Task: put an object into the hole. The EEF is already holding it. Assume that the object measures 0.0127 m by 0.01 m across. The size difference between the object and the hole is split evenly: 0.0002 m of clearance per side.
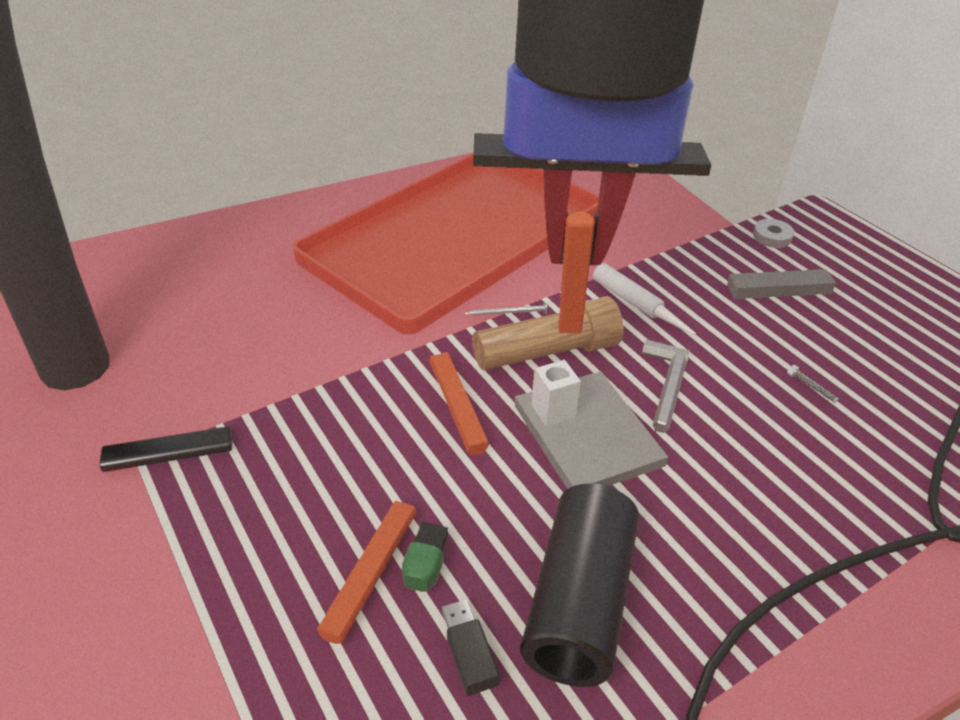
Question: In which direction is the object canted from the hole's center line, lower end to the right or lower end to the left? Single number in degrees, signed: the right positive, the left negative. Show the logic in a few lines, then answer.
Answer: Lower end at [570, 328]
50 mm back along its center line: [576, 261]
If it were straight, that would be at [580, 249]
The difference has a component of 2.2 px to the left
At about 2.1 px/mm, that's 2.2 / 2.1 = 1.0 mm
Its top leans asin(1.0 / 50) = 1° that way, so its lower end points to the right
So: 1
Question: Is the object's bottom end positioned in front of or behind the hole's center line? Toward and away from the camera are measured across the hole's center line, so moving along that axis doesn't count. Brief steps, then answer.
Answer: Lower end at [570, 328], hole at [557, 374]
Gap along the axis ≈ 28.2 mm
Pushed straight in, it lands at [565, 368]
Its miss has a component of 7.2 px away from the viewer
Scale that way ≈ 1.25 px/mm
Offset = 7.2 / 1.25 = 5.8 mm
So: behind
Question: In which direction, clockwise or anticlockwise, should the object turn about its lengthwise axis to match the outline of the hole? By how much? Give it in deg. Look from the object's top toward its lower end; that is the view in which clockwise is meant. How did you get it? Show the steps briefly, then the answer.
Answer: Across its lower end, its midline runs from [559, 328] to [580, 328]
Matched to the hole, that would run from [560, 332] to [579, 325]
So it's rolled about 24° clockwise
So: 24° anticlockwise
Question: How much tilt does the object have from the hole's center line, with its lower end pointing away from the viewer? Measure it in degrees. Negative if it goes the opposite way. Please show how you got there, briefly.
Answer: Lower end at [570, 328]
50 mm back along its center line: [576, 261]
If it were straight, that would be at [580, 249]
The difference has a component of 10.5 px toward the viewer
At about 1.2 px/mm, that's 10.5 / 1.2 = 8.8 mm
Its top leans asin(8.8 / 50) = 10° that way, so its lower end points away from the viewer
So: 10
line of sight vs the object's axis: 40°
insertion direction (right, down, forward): [-0.02, 0.74, 0.67]
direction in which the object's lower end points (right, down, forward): [0.03, 0.61, 0.79]
